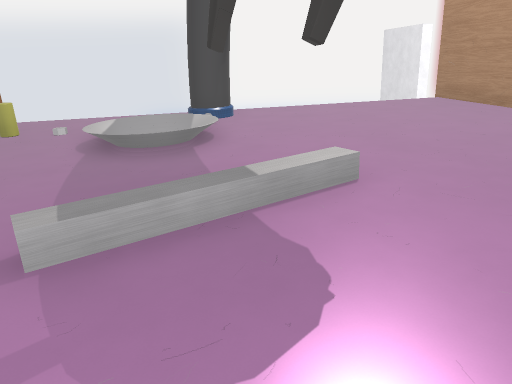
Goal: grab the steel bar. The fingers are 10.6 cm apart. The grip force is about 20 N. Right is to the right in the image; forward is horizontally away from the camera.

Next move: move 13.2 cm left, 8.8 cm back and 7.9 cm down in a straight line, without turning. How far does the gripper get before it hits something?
All the way
